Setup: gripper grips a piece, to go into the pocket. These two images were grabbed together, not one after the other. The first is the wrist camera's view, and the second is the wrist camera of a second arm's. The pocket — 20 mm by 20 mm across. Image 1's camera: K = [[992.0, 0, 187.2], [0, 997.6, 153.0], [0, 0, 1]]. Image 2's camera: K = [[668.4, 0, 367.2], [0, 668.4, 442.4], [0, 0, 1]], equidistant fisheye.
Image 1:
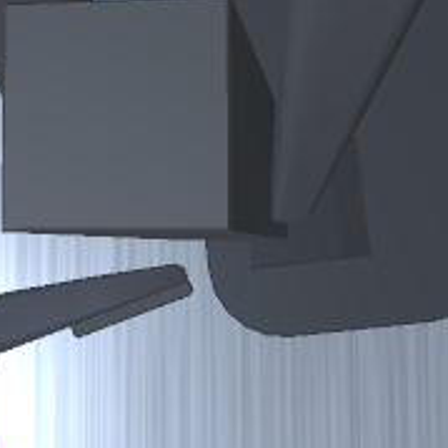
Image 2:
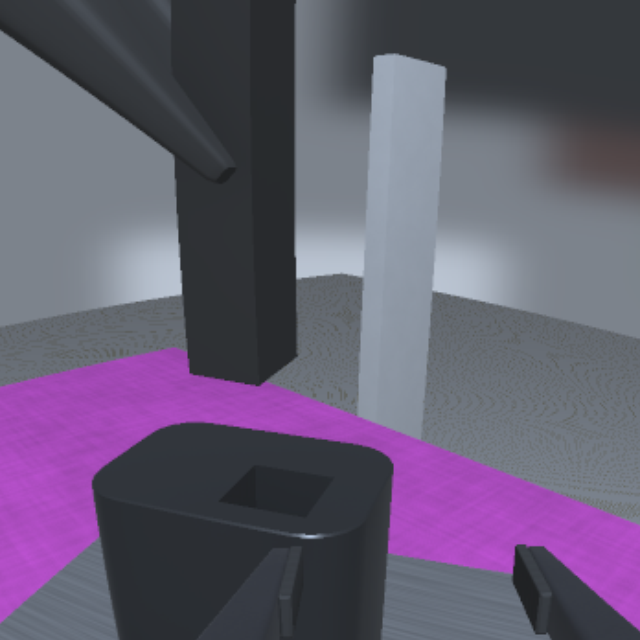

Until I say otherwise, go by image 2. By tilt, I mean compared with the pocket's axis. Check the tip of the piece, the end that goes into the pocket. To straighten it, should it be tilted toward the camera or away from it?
Toward the camera
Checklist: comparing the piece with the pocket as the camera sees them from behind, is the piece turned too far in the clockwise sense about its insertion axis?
Yes
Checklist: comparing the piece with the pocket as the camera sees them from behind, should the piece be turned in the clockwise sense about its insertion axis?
No
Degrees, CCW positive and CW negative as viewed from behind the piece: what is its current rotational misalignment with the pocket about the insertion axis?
-6°
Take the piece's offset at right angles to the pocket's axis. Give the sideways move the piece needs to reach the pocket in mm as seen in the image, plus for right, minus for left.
+7 mm
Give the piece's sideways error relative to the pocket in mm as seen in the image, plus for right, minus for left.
-7 mm
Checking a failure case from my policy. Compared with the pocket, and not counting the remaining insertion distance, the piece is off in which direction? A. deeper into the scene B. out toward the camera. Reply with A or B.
B
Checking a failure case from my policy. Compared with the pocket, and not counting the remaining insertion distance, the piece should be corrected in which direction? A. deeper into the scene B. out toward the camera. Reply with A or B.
A
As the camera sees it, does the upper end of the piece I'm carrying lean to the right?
No
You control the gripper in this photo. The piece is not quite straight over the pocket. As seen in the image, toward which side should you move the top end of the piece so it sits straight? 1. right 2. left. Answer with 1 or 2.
1
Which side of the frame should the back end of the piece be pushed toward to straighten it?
Right
